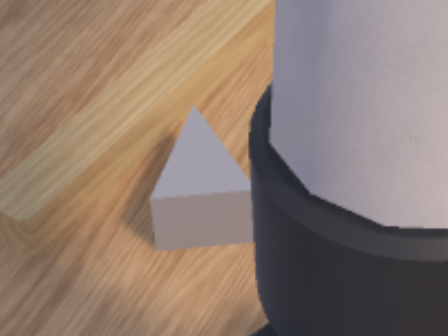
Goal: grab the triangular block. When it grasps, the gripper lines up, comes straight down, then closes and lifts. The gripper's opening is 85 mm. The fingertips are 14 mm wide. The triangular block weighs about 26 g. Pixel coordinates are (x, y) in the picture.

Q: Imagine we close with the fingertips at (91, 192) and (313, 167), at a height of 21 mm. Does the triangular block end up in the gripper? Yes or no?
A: Yes
